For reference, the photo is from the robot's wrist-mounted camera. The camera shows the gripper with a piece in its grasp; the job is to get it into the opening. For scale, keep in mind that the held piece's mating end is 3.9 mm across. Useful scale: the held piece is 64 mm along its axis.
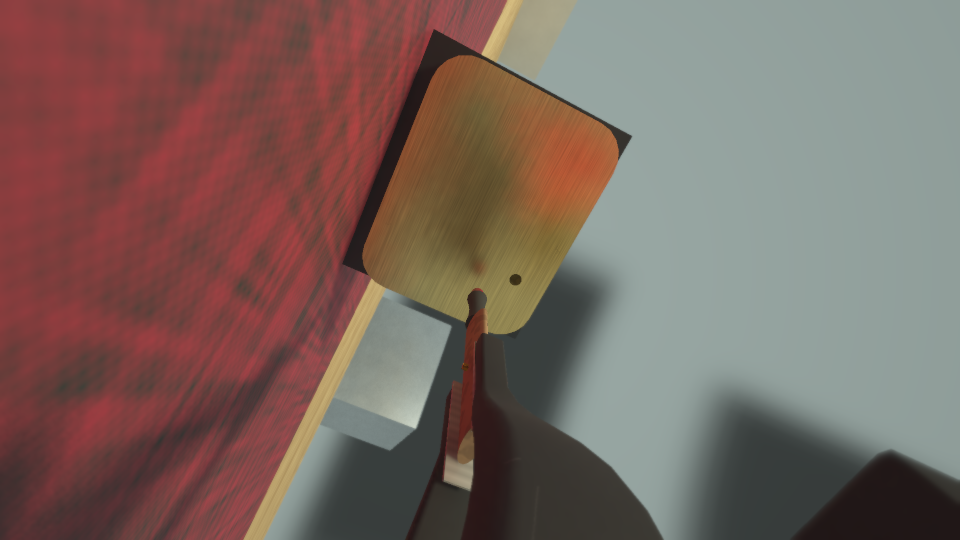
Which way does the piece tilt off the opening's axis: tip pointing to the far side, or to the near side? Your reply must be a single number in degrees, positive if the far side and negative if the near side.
-0.3
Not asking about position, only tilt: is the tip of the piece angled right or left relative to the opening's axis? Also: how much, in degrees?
Right, 0.2°
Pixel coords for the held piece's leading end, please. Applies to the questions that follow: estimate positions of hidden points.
[477, 292]
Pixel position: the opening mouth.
[515, 279]
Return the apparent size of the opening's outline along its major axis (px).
12 px
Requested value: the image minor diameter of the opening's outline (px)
11 px
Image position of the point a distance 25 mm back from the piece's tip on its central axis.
[476, 330]
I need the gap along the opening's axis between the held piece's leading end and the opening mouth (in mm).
9 mm
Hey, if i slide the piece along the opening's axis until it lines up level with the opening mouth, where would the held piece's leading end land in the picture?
[477, 282]
